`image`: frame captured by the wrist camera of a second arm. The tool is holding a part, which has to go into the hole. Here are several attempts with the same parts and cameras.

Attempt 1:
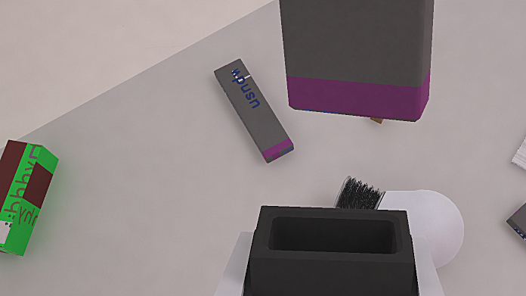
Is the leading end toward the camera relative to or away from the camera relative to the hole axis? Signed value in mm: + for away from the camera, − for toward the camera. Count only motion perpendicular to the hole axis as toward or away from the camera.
3.7

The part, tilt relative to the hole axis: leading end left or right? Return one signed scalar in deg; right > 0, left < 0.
4

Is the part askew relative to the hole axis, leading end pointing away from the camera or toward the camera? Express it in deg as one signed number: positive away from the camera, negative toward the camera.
0
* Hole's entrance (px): (333, 230)
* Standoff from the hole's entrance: 22.9 mm

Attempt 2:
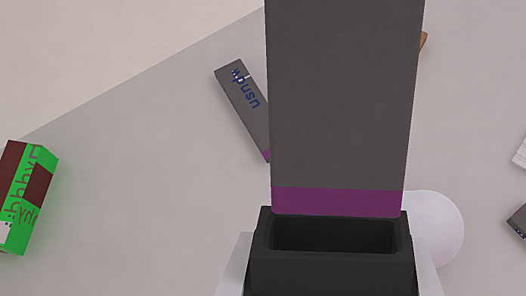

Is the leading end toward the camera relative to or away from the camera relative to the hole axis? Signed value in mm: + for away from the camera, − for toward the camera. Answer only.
-0.4

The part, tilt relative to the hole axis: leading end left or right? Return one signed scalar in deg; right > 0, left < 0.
0

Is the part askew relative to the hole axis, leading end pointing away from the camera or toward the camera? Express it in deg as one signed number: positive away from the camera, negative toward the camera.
0
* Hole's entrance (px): (333, 230)
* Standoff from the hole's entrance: 6.2 mm

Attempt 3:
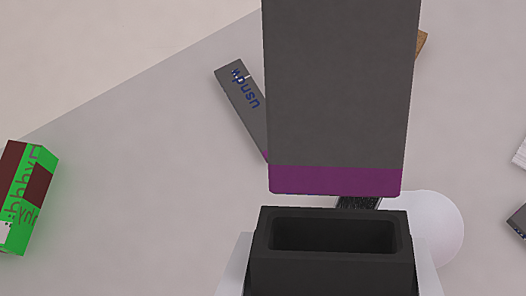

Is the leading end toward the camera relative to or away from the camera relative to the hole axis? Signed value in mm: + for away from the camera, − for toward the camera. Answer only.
0.0

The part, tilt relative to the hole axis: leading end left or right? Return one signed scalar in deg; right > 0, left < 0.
0

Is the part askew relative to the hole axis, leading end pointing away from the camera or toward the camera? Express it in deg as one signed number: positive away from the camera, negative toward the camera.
0
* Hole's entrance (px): (333, 230)
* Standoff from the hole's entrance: 10.0 mm

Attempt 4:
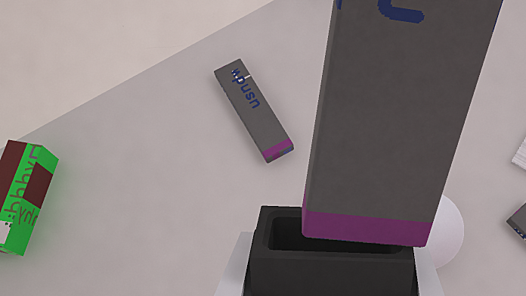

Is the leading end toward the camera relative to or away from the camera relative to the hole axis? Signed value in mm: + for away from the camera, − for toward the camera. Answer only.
-1.2

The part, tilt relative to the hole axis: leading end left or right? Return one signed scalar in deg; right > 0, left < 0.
-7

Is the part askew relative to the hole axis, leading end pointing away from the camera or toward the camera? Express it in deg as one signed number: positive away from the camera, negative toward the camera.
0
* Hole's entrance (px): (333, 230)
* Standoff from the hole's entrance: 1.7 mm

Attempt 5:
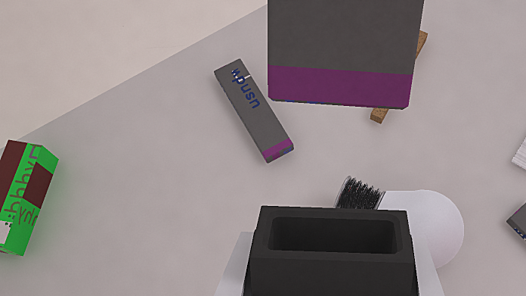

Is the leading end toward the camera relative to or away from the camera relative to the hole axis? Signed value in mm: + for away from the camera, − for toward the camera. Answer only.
2.1

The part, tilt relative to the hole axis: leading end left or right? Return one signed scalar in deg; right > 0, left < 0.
-2

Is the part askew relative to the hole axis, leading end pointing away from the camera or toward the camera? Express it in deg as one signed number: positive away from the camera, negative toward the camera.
1
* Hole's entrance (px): (333, 230)
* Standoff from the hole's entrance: 25.3 mm

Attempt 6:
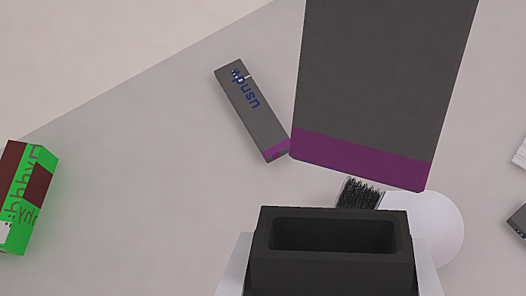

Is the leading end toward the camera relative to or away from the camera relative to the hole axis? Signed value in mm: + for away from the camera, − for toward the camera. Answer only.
-3.7

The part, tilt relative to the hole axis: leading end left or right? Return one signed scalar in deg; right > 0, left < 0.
-7

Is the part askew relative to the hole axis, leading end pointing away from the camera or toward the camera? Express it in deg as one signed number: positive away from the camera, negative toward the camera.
2
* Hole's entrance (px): (333, 230)
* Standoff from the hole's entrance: 16.2 mm

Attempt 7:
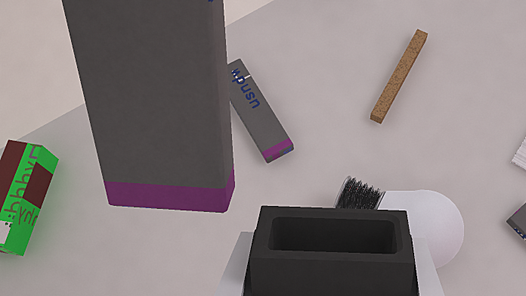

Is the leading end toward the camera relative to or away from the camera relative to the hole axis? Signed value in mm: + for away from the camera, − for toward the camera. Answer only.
11.5

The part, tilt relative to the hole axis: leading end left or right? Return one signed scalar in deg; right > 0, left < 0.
-1

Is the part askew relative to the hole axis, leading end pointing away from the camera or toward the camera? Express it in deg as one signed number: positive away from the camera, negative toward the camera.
3
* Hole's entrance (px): (333, 230)
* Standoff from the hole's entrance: 1.9 mm

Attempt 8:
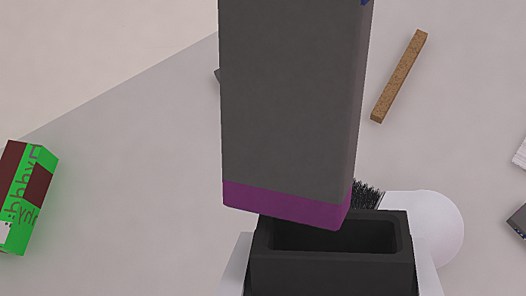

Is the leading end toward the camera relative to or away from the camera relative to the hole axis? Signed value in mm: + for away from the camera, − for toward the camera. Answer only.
3.0

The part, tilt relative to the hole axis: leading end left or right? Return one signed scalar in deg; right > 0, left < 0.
-3

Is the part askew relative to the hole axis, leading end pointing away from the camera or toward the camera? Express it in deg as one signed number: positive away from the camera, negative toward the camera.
-1
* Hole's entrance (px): (333, 230)
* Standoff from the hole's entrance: 2.9 mm
